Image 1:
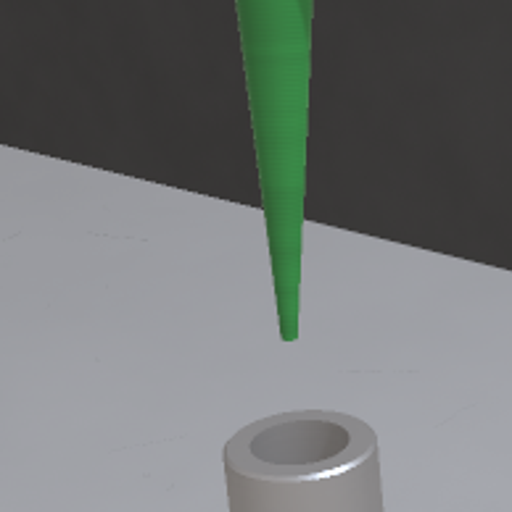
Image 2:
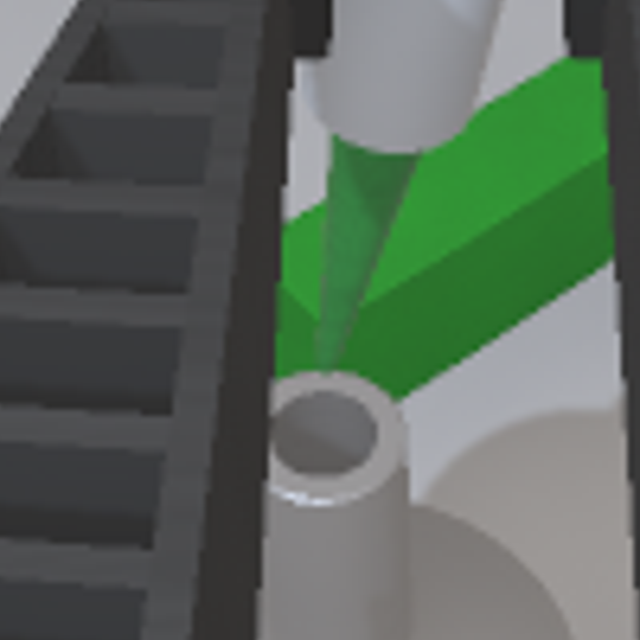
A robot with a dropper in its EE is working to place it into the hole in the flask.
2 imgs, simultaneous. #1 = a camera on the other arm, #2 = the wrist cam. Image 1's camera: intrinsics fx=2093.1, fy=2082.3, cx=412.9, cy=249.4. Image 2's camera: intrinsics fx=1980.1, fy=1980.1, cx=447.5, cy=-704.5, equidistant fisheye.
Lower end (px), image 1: [289, 338]
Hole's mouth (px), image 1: [299, 442]
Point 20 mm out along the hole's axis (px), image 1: [281, 261]
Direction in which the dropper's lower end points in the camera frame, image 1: [0.03, 0.98, 0.21]
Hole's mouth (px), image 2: [323, 433]
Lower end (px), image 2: [325, 368]
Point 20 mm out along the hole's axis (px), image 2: [313, 315]
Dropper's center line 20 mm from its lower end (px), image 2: [354, 242]
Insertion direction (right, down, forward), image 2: [0.00, 0.91, 0.42]
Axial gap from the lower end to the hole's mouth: 11.3 mm
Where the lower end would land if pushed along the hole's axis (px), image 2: [330, 432]
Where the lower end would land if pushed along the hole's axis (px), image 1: [299, 439]
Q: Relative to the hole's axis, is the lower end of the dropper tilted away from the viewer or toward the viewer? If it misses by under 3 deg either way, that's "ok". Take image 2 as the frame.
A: ok
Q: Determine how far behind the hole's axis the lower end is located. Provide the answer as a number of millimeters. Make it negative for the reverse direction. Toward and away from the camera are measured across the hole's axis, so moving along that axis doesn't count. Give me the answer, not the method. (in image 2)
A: 0.1
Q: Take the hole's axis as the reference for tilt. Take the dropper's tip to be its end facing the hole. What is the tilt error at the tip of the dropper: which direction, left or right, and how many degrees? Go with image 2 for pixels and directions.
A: Left, 9°
